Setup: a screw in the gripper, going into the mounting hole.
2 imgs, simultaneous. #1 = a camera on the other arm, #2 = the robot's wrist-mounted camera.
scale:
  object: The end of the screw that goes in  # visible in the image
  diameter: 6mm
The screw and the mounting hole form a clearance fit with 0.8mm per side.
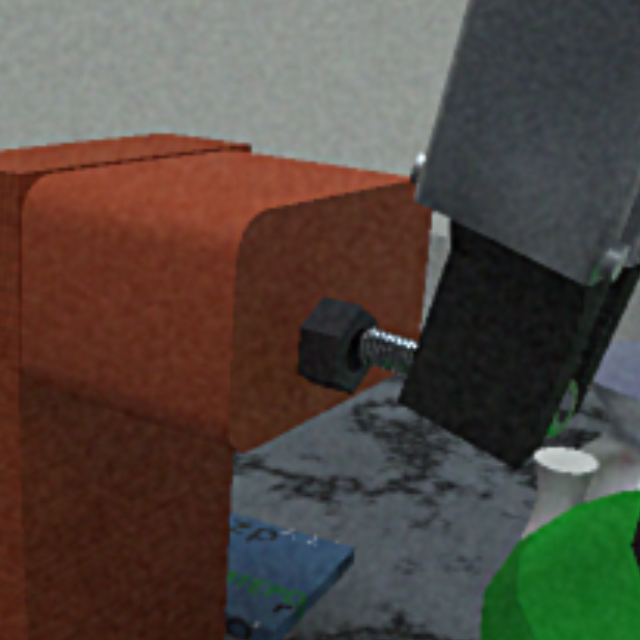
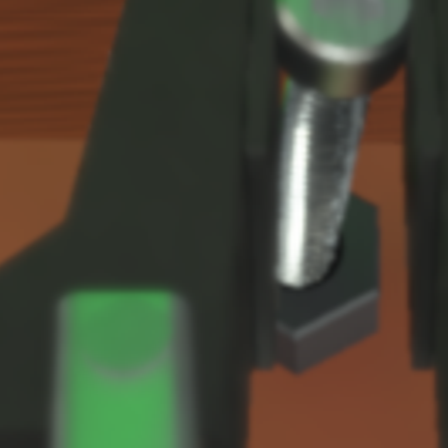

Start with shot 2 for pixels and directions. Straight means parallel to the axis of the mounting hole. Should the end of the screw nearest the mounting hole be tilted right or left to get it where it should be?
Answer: right
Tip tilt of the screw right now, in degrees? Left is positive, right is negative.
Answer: +7°
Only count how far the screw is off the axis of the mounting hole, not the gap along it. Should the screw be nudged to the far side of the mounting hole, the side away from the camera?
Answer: Yes
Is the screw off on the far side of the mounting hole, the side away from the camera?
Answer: No
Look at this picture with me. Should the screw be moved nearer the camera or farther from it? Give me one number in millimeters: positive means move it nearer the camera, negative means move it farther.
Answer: -1.3 mm
